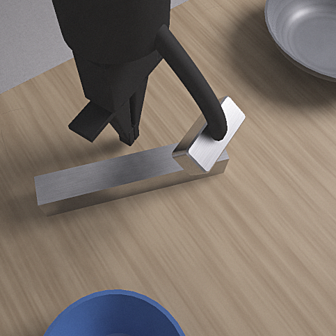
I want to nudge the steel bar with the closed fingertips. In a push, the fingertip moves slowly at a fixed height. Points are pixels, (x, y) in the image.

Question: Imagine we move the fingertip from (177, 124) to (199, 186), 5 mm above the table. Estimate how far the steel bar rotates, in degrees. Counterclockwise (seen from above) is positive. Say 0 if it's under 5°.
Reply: -28
